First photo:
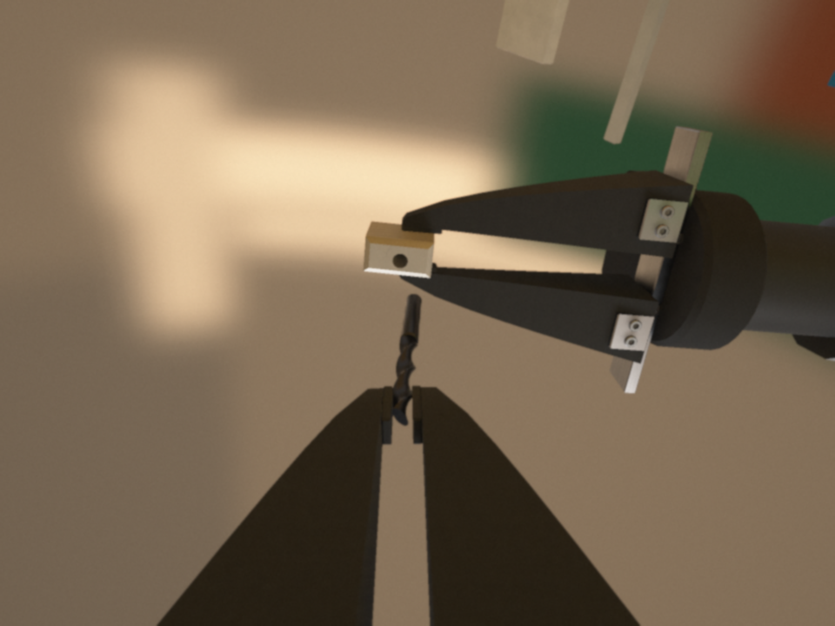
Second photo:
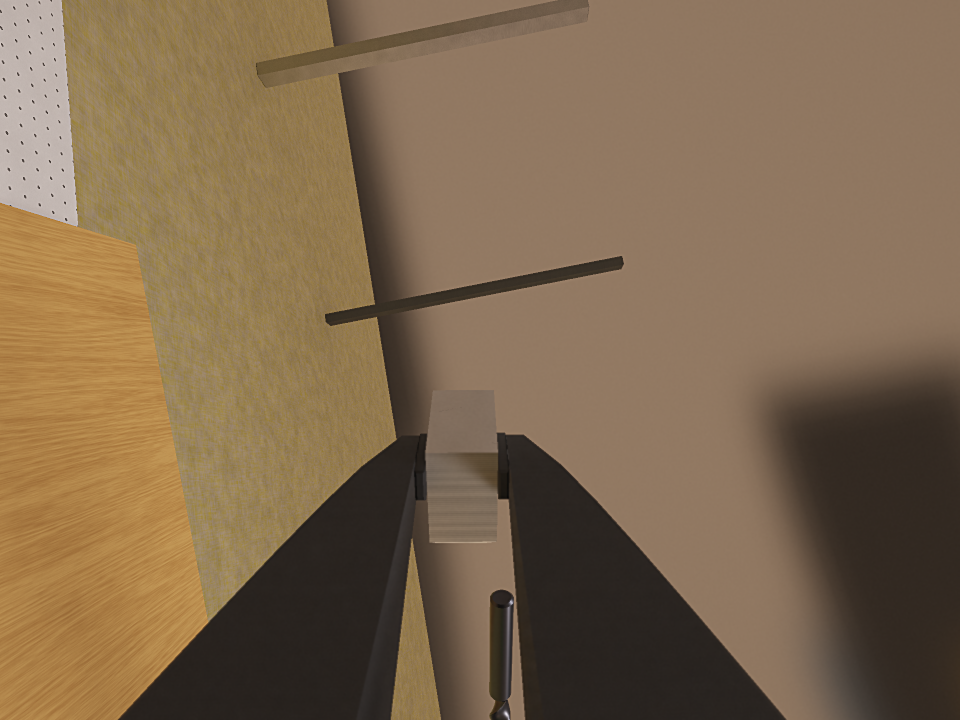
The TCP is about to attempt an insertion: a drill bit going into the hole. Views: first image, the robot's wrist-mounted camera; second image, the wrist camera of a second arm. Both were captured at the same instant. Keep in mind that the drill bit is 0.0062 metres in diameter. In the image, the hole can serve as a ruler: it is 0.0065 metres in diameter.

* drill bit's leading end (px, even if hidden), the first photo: (413, 300)
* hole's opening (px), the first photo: (400, 261)
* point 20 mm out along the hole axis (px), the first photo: (397, 277)
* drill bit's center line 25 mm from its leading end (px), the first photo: (410, 327)
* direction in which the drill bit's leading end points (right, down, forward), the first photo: [0.04, -0.39, 0.92]
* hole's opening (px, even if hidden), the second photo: (467, 512)
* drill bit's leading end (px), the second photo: (501, 597)
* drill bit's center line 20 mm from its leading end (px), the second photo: (500, 651)
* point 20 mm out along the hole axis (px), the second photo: (468, 573)
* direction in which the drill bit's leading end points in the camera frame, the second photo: [0.00, -0.90, -0.44]
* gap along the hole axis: 21 mm
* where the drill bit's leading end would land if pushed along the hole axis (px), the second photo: (502, 531)
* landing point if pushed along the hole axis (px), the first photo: (415, 281)
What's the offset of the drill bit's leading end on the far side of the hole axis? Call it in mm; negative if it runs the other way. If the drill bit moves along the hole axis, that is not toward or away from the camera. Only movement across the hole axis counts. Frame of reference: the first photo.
8
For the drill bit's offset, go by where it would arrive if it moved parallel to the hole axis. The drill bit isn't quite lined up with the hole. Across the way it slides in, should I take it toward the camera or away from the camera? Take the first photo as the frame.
toward
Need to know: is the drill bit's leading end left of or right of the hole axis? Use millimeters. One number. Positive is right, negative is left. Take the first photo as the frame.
7
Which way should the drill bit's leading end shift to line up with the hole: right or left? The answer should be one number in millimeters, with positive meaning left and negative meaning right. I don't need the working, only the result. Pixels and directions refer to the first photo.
7
